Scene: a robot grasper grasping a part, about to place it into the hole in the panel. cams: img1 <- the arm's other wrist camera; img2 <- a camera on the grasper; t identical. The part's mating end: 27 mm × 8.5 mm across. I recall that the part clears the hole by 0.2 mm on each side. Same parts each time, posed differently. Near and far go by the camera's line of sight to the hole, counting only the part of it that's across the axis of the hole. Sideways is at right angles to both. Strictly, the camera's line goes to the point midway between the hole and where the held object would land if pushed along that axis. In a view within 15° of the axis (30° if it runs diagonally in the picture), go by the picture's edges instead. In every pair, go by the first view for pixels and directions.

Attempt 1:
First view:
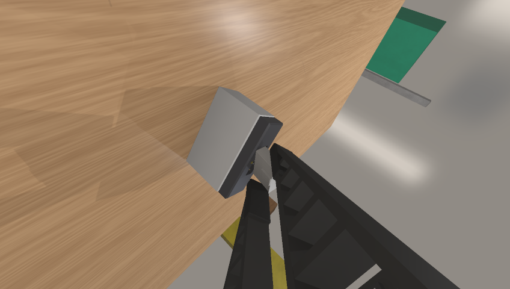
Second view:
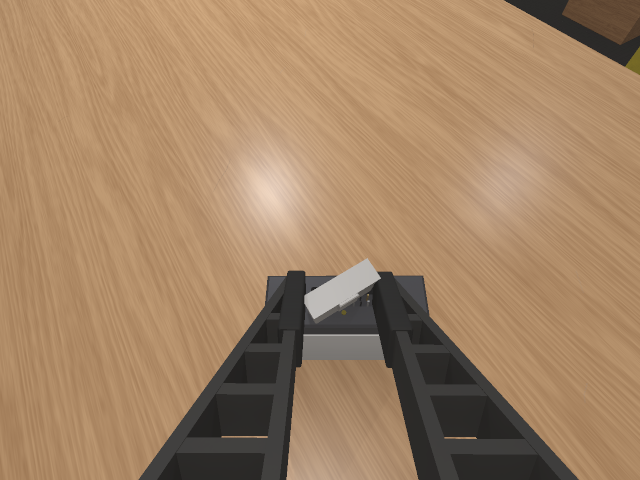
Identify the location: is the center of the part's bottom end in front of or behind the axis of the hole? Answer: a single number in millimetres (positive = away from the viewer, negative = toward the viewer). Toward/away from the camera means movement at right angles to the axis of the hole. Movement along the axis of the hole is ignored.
-2.3
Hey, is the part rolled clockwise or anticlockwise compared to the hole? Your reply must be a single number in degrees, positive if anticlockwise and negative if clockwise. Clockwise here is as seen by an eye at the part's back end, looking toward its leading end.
31.6
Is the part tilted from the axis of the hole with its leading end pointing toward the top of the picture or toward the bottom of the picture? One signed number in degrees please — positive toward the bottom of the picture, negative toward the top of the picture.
-7.1
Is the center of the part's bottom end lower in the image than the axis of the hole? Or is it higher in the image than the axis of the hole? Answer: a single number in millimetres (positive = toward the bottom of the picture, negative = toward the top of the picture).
-1.2
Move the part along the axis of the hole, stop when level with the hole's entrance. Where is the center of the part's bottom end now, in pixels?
(256, 158)
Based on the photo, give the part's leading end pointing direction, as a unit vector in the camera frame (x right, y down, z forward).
[-0.60, -0.61, 0.52]

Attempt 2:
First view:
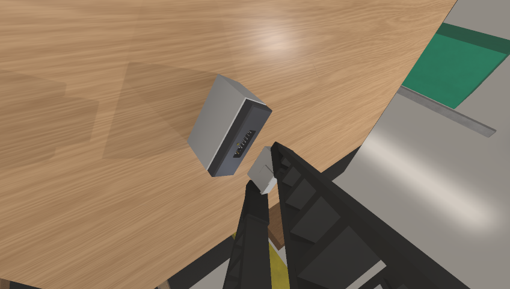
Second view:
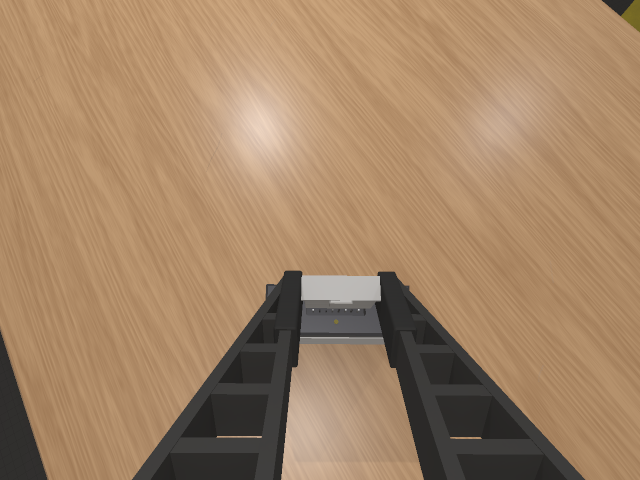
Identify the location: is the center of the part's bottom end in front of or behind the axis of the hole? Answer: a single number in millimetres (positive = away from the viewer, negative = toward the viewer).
0.0
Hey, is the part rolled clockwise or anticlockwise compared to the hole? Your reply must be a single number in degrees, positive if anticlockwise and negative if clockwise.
0.0
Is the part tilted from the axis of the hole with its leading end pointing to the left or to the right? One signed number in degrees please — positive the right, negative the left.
0.0
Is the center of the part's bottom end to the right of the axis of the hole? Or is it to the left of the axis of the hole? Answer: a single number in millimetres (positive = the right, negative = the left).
0.0
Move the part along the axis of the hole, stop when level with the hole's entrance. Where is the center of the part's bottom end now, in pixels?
(244, 144)
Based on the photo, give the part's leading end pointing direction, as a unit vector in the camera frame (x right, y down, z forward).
[-0.60, -0.61, 0.52]

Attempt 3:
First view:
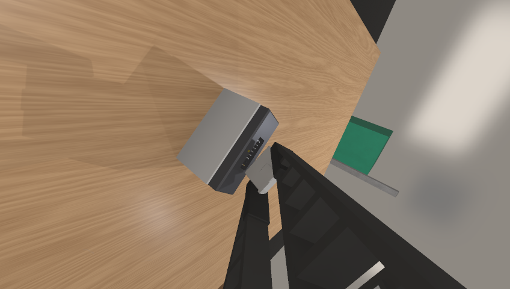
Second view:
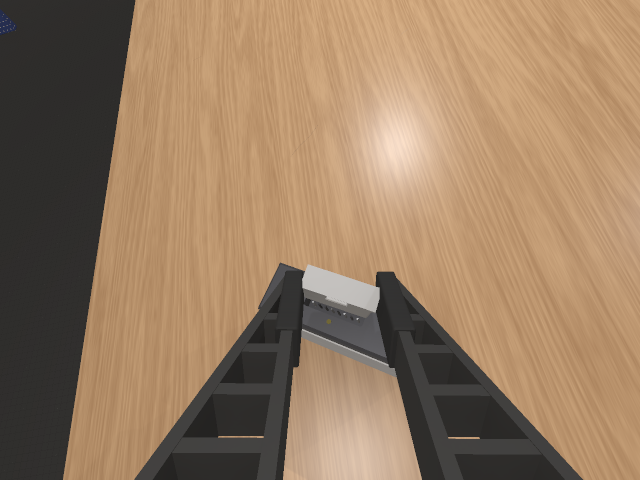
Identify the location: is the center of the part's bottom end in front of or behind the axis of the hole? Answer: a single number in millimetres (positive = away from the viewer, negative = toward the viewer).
2.2
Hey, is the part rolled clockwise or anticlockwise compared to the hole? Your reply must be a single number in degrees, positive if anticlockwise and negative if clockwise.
4.3
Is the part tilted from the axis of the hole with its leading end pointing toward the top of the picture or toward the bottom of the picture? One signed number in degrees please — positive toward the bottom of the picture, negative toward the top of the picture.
-13.2
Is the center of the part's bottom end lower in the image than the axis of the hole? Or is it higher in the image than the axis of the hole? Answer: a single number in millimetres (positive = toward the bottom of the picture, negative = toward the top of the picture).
1.5
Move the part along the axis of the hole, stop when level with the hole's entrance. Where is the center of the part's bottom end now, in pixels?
(252, 156)
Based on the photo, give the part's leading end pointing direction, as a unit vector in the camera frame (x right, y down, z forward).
[-0.60, -0.61, 0.52]

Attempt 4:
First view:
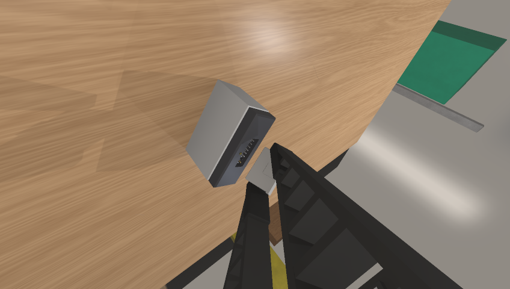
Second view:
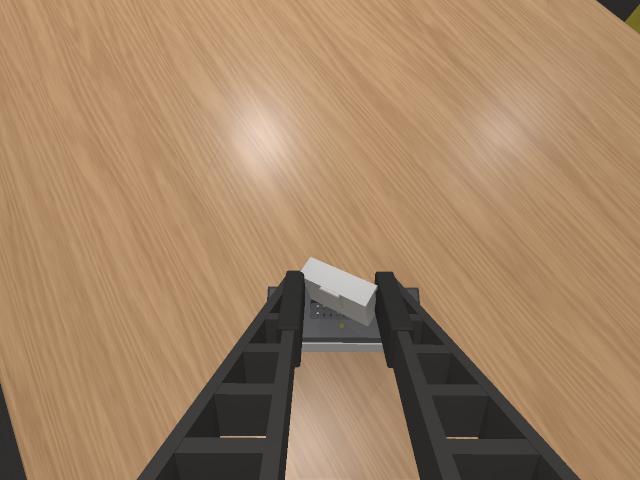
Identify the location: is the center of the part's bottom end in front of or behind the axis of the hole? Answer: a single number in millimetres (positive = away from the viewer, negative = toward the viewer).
-0.1
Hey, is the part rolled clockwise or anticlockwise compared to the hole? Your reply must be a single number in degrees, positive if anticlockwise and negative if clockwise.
-29.9
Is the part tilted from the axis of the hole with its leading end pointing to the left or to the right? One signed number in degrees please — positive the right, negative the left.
-16.0
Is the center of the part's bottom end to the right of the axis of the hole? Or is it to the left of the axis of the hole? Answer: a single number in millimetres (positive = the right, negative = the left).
-0.1
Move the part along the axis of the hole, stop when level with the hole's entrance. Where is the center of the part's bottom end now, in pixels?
(246, 153)
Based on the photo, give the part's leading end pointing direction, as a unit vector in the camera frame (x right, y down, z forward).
[-0.83, -0.44, 0.35]

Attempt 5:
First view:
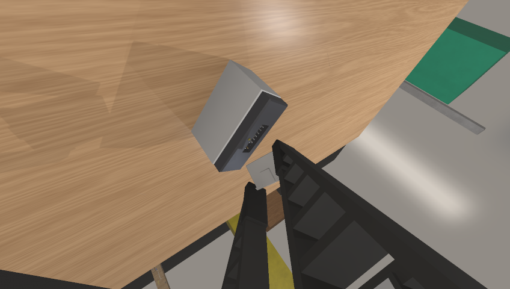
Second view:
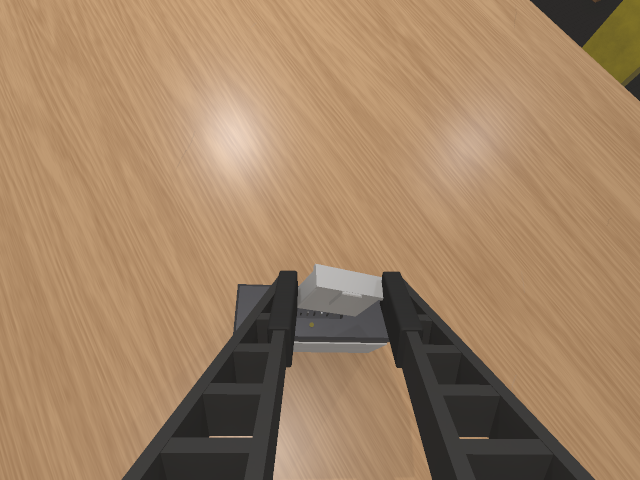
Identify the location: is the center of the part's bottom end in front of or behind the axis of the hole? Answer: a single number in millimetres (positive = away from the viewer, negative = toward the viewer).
1.9
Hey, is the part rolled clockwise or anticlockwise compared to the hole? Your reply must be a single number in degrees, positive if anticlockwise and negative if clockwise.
0.0
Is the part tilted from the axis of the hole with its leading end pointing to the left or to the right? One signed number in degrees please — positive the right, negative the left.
13.0
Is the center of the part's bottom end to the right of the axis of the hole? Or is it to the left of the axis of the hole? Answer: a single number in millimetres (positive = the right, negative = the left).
-4.7
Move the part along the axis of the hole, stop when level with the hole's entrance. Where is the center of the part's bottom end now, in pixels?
(251, 144)
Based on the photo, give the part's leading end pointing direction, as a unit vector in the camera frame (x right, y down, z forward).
[-0.46, -0.88, 0.10]

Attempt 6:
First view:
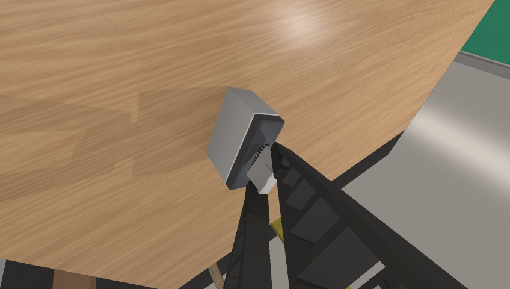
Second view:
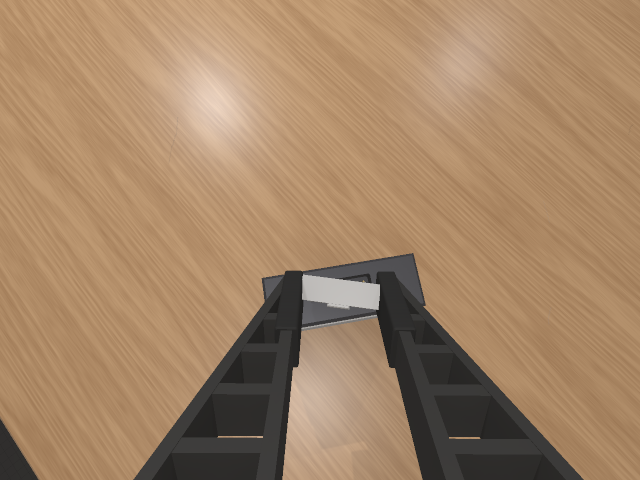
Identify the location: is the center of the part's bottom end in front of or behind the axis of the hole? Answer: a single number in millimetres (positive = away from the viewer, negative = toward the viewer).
-3.2
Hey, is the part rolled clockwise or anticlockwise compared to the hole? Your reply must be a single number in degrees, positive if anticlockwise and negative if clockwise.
-17.4
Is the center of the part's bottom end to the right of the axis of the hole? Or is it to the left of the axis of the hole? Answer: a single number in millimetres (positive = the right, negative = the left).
-1.1
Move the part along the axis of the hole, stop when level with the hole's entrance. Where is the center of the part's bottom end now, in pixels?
(256, 156)
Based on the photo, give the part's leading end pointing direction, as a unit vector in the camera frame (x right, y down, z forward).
[-0.53, -0.55, 0.65]
